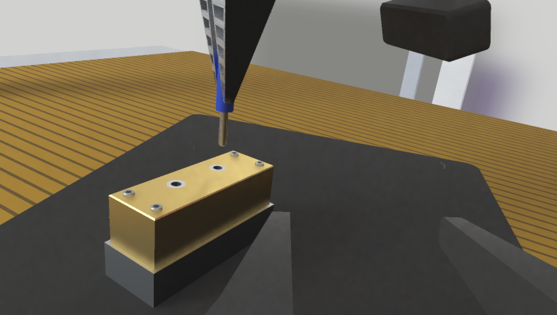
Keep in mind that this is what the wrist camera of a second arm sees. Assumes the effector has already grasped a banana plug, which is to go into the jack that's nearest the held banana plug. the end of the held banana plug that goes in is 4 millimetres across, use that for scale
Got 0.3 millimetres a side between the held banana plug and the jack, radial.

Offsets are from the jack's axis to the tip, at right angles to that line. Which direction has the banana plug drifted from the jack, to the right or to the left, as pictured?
It has drifted to the right.

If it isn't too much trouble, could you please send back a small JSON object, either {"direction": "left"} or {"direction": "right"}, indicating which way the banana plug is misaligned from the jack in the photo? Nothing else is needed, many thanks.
{"direction": "right"}

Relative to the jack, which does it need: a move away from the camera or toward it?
toward

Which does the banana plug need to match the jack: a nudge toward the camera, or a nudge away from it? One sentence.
It needs a nudge toward the camera.

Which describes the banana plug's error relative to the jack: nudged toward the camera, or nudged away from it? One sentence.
It's nudged away from the camera.
